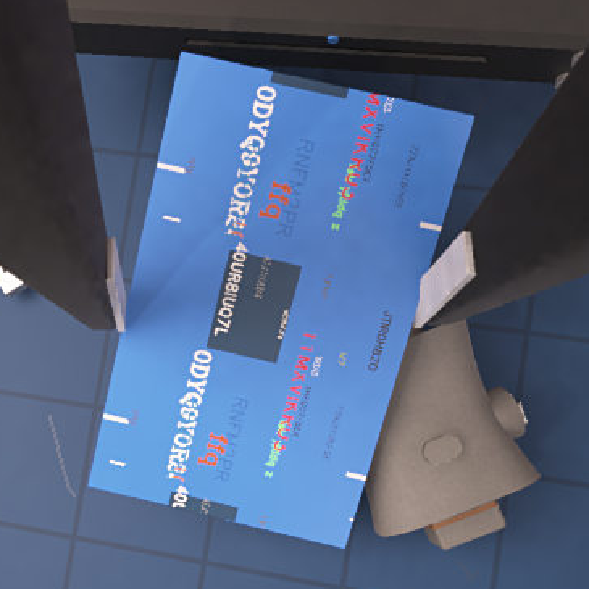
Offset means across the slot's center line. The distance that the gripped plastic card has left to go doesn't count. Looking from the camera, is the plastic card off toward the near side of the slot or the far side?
Near side

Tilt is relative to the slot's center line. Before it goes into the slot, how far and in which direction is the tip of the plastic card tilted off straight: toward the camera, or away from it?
15° toward the camera

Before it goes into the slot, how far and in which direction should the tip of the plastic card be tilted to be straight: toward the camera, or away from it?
15° away from the camera

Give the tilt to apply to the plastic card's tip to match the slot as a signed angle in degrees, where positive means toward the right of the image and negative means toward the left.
-7°

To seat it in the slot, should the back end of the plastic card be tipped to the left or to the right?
right

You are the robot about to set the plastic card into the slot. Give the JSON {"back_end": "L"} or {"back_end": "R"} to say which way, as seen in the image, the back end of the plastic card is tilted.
{"back_end": "L"}
